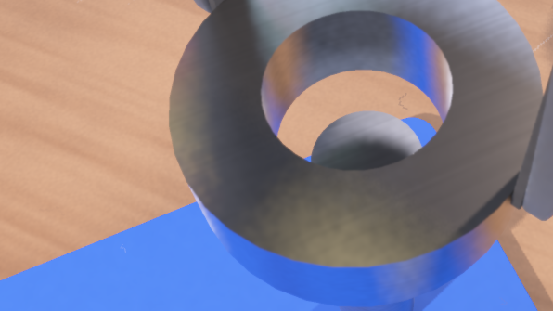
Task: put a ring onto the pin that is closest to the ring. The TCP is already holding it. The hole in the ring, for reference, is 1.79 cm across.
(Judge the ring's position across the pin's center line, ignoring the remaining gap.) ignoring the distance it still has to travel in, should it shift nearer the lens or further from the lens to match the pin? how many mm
nearer the lens, 1.3 mm
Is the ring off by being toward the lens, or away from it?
Away from the lens, 1.3 mm.
